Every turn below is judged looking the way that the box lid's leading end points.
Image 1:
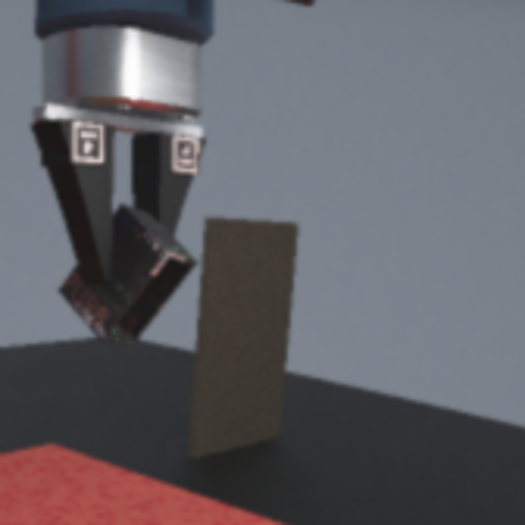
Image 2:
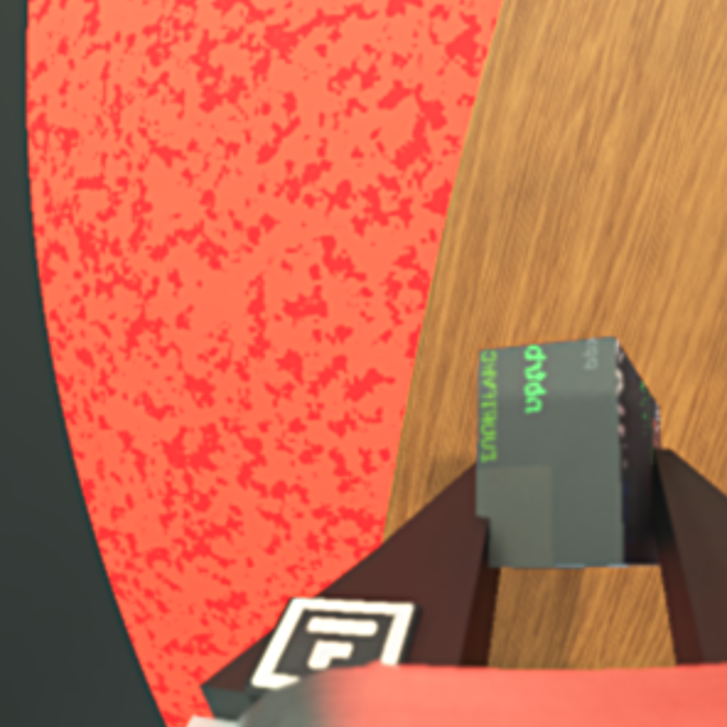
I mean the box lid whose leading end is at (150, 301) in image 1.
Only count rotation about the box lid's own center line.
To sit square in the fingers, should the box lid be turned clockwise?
yes
